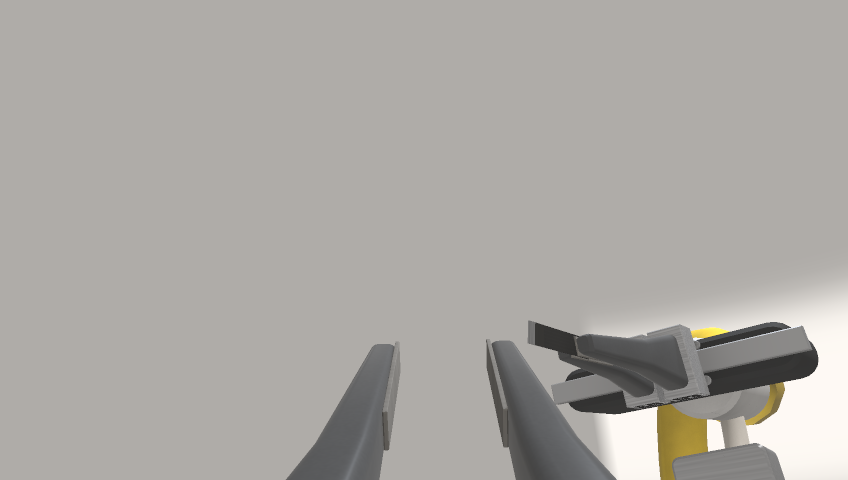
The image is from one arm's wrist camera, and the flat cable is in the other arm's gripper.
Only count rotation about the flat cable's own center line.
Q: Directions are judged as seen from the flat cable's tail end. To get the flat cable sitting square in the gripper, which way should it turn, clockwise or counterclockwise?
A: Clockwise
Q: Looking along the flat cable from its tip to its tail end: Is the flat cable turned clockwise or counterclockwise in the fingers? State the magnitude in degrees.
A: Clockwise, 12°
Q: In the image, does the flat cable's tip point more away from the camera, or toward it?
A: Toward
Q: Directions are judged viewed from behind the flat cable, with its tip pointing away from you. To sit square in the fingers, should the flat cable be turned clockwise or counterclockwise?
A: Clockwise
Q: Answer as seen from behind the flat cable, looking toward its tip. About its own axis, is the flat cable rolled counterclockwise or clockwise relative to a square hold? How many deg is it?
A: Counterclockwise, 12°
